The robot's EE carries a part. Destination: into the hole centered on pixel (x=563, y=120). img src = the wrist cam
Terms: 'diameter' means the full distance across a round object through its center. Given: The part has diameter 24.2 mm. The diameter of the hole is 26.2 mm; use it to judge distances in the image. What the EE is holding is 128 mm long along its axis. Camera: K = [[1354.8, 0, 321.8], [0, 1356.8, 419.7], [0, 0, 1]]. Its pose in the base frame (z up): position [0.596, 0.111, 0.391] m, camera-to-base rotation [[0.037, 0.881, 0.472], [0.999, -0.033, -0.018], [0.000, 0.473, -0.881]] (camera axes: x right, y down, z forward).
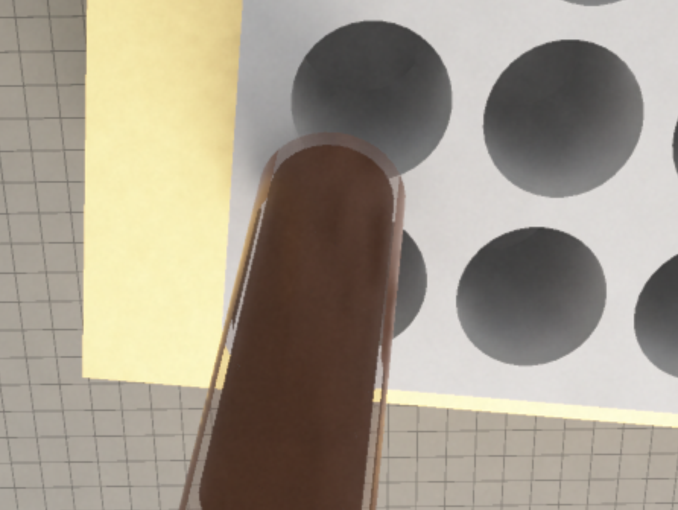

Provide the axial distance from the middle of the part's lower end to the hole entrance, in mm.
4 mm

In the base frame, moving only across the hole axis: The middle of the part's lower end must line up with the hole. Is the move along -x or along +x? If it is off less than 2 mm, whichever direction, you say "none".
-x

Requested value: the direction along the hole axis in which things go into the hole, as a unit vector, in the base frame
[0.00, 0.00, -1.00]

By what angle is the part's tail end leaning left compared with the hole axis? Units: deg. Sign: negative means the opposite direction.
9

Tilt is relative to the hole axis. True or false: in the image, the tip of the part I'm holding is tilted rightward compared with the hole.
True

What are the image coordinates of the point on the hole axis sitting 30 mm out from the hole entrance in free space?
[596, 178]

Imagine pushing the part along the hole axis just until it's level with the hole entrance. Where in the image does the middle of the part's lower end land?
[332, 185]

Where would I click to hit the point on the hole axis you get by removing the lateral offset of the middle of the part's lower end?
[567, 128]

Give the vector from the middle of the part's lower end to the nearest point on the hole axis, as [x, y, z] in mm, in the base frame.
[-9.6, 38.1, 0.0]

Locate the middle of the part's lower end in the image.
[332, 194]

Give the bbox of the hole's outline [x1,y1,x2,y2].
[483, 39, 643, 197]

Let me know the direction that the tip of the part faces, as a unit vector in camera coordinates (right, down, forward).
[0.10, -0.66, 0.74]

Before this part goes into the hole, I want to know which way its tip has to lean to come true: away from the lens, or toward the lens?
Away from the lens

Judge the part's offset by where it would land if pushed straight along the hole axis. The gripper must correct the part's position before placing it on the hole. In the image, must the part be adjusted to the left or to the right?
To the right

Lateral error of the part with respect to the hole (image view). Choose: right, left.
Left

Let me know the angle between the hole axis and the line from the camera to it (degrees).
19°
